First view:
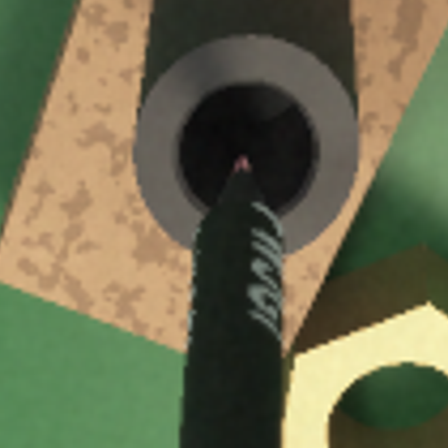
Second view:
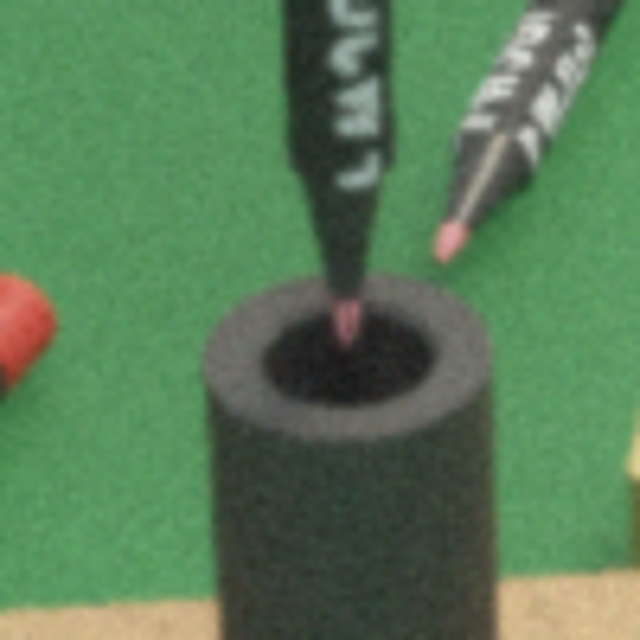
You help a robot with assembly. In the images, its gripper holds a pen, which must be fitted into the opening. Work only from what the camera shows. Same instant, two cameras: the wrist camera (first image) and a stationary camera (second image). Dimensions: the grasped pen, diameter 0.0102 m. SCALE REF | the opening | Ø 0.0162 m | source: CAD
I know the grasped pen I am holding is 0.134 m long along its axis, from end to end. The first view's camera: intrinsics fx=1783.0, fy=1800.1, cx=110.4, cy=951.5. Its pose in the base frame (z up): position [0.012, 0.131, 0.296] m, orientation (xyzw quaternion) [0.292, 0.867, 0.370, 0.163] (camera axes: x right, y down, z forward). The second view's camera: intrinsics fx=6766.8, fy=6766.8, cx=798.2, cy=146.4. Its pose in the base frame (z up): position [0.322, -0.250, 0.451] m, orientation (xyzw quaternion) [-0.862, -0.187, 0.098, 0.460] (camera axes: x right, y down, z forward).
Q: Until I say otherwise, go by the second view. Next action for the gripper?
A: It's lined up and straight, so guide it straight in.

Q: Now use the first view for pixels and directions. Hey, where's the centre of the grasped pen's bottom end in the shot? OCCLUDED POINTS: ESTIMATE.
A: (242, 161)

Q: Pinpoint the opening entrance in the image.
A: (245, 155)

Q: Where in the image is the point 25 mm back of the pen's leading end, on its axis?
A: (238, 264)

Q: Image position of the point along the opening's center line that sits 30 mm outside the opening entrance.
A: (241, 277)

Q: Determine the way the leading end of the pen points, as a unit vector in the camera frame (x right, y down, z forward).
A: [0.07, -0.74, 0.67]

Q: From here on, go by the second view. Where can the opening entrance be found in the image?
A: (347, 353)

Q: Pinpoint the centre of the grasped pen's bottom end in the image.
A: (347, 338)

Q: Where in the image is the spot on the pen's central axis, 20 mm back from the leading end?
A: (341, 162)

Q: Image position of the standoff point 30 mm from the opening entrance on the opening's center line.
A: (336, 87)

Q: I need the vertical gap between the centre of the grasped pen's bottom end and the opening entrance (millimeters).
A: 2.0

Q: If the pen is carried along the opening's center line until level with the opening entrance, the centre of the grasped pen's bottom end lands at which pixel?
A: (347, 356)

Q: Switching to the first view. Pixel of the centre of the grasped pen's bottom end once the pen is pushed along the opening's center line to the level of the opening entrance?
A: (242, 154)

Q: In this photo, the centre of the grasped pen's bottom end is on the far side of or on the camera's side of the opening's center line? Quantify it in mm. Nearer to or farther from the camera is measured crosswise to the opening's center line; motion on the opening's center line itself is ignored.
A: 0.2 mm to the camera's side
